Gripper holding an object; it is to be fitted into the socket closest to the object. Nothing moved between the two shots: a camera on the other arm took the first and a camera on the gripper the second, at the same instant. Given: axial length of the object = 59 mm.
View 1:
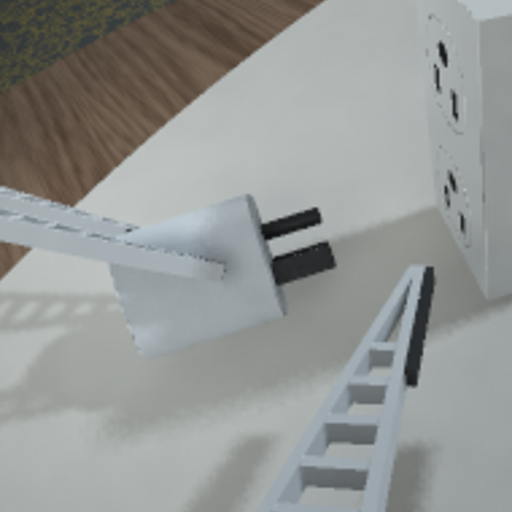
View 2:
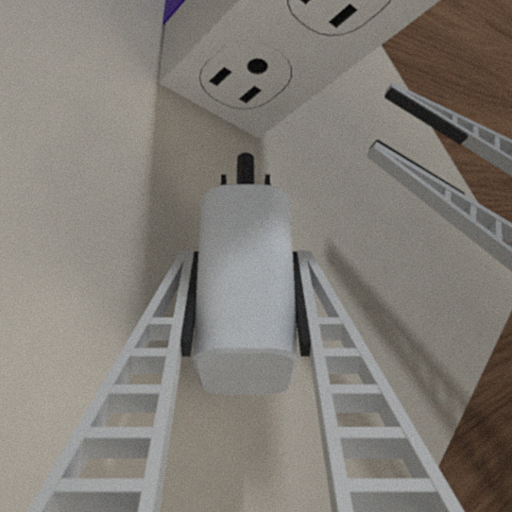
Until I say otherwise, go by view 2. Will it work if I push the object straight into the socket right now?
No. Roll the object 40° clockwise, as seen from its rear end. Then push it straight in.
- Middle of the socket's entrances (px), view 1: [453, 197]
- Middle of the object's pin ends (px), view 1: [326, 235]
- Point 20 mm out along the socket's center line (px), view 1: [386, 217]
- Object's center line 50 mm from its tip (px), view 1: [158, 288]
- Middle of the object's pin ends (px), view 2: [245, 169]
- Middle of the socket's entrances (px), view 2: [245, 77]
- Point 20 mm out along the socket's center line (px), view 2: [245, 123]
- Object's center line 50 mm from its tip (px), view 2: [245, 338]
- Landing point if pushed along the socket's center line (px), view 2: [245, 76]
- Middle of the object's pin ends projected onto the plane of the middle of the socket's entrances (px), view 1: [453, 196]
